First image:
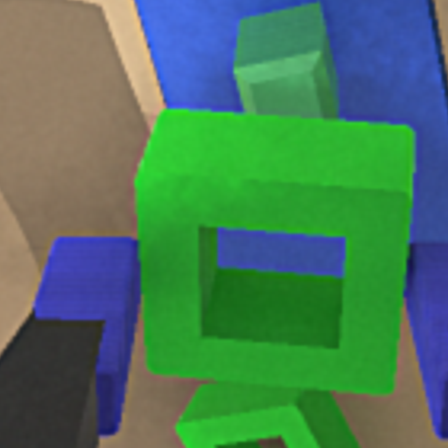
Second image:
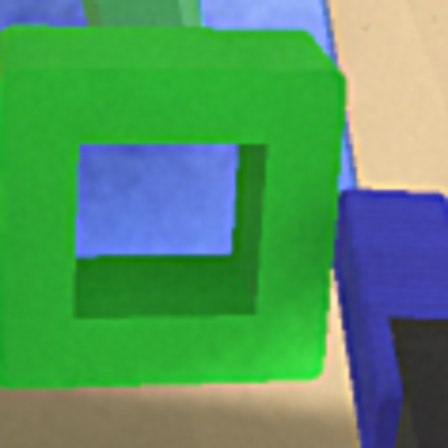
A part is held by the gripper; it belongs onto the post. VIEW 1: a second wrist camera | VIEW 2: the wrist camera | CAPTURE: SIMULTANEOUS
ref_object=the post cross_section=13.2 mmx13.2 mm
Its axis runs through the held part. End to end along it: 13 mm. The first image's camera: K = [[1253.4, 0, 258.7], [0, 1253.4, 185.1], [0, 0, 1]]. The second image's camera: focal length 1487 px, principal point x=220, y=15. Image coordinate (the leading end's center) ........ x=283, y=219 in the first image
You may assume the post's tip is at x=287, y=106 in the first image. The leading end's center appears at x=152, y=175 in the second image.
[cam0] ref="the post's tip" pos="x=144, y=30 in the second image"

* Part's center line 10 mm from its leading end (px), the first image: x=273, y=270
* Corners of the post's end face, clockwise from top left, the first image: x=249, y=84, x=311, y=71, x=324, y=127, x=264, y=140
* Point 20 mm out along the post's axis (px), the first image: x=285, y=167
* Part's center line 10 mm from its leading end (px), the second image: x=165, y=216
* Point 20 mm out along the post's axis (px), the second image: x=147, y=106
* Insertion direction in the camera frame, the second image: [-0.06, -0.39, 0.92]
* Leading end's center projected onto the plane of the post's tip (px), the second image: x=145, y=31
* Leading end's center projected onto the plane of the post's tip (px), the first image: x=286, y=105
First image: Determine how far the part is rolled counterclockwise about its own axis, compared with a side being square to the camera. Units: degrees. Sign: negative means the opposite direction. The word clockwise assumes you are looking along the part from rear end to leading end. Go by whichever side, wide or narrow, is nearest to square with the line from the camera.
+7
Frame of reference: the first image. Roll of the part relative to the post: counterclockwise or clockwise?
Clockwise
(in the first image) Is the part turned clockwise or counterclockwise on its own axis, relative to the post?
Clockwise
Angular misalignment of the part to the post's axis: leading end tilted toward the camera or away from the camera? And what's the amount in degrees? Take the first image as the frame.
Toward, 8°
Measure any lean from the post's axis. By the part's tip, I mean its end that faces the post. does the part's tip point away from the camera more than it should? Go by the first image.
no
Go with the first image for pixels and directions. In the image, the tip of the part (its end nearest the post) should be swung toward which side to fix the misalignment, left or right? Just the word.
left
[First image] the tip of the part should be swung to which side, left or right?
left
